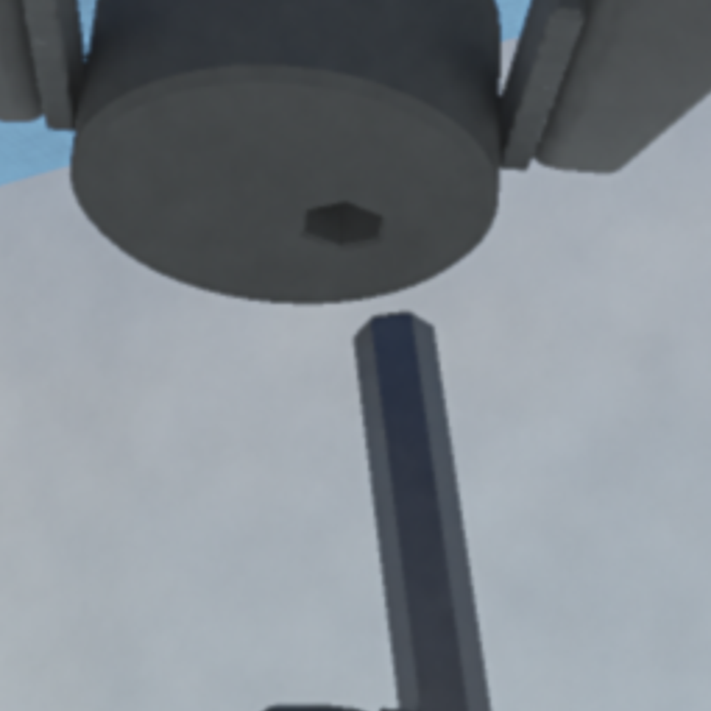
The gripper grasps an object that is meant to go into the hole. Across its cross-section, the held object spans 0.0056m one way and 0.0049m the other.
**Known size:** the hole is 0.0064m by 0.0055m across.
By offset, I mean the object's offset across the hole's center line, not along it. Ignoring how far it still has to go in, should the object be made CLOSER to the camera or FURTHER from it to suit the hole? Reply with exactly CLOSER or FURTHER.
FURTHER
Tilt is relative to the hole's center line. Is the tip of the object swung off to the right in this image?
No.
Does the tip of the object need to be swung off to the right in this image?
Yes.
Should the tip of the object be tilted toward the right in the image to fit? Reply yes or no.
yes
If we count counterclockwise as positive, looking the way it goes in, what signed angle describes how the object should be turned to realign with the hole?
20°
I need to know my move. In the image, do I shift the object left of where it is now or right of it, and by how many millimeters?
Left of it, 4 mm
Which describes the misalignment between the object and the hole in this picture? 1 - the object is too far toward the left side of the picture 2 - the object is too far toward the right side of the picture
2
